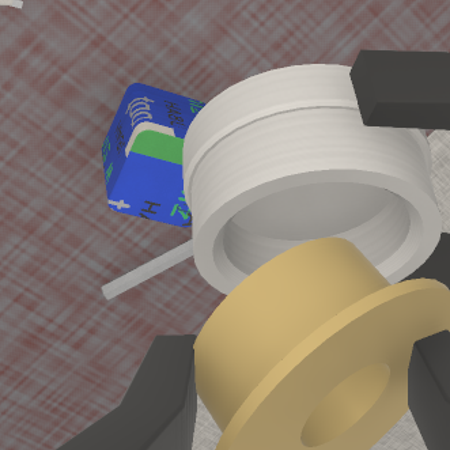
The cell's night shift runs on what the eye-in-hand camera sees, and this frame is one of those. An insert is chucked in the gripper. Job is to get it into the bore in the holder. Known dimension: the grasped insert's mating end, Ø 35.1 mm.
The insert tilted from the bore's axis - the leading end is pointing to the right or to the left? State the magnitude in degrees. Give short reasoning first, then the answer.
Leading end at (279, 318)
10 mm back along its center line: (314, 364)
If it were straight, that would be at (285, 376)
The difference has a component of 30.4 px to the right
At about 6.27 px/mm, that's 30.4 / 6.27 = 4.8 mm
Its tail end leans asin(4.8 / 10) = 29° that way, so its leading end points to the left
So: left, 29°

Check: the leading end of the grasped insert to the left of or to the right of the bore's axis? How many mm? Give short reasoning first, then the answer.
Leading end at (279, 318), bore at (318, 245)
Gap along the axis ≈ 16.1 mm
Pushed straight in, it lands at (270, 235)
Its miss has a component of 46.5 px to the left
Scale that way ≈ 5.45 px/mm
Offset = 46.5 / 5.45 = 8.5 mm
So: left, 8.5 mm

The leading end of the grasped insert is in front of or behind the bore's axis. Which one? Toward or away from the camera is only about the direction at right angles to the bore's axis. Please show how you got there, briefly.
Leading end at (279, 318), bore at (318, 245)
Gap along the axis ≈ 16.1 mm
Pushed straight in, it lands at (270, 235)
Its miss has a component of 16.3 px toward the viewer
Scale that way ≈ 2.96 px/mm
Offset = 16.3 / 2.96 = 5.5 mm
So: in front

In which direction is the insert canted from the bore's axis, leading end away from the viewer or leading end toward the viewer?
away

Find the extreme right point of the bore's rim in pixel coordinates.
(412, 232)

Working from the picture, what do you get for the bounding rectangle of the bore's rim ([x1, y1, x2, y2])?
[223, 189, 412, 294]

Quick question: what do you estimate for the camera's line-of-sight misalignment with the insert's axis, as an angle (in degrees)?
64°

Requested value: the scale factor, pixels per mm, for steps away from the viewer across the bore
2.9

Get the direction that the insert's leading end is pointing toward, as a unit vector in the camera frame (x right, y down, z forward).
[-0.57, -0.52, 0.63]

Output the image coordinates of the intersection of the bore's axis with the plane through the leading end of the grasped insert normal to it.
(331, 326)
